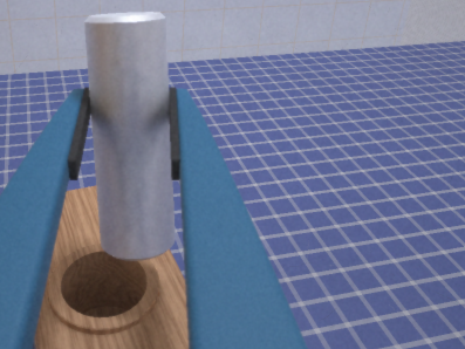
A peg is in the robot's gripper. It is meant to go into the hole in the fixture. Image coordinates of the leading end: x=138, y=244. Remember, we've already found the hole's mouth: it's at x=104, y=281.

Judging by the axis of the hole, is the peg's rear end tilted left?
yes
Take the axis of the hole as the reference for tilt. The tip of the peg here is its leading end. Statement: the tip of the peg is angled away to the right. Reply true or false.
true
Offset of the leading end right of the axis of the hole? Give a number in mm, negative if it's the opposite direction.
13
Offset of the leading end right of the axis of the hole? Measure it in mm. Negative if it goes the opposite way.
13
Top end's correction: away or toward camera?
toward
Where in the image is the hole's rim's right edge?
x=147, y=280
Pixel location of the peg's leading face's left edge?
x=105, y=246
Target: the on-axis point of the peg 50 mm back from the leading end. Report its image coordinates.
x=130, y=115
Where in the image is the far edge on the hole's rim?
x=105, y=250
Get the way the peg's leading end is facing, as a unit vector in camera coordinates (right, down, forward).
[0.05, 0.98, 0.20]
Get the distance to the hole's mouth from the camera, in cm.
21.9 cm
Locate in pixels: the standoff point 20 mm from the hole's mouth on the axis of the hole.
x=103, y=242
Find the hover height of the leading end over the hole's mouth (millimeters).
19 mm
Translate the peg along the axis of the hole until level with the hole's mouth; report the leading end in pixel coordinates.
x=137, y=281
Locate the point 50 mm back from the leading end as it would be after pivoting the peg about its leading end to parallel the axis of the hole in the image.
x=139, y=129
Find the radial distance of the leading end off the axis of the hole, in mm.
13 mm
